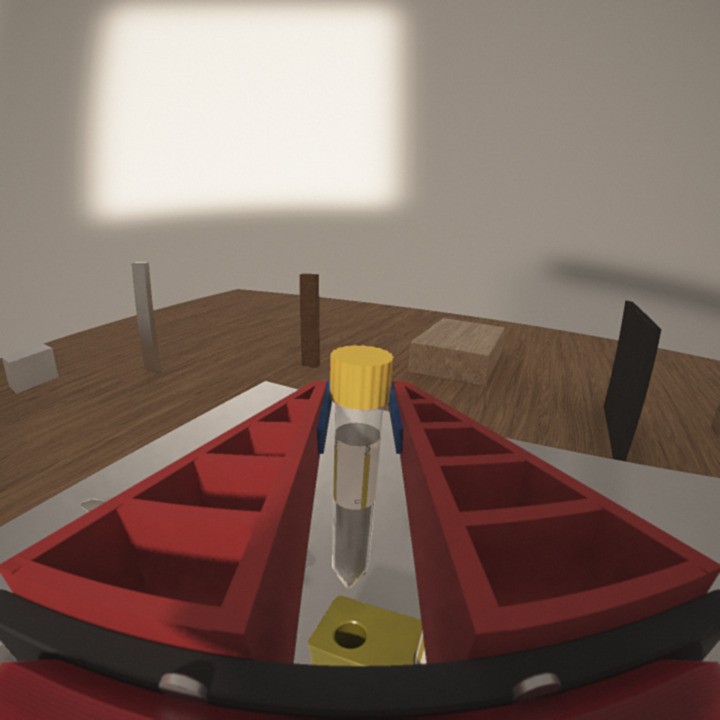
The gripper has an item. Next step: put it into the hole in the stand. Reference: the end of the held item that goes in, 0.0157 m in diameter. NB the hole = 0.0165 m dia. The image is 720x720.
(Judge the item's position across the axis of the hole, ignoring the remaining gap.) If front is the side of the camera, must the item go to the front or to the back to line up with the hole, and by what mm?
To the front, 4.1 mm.

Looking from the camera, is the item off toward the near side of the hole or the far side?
Far side

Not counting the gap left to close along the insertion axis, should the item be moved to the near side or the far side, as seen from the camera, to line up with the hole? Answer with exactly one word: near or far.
near

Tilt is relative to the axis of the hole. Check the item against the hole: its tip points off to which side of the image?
Left

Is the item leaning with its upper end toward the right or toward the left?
Its upper end is leaning toward the right.
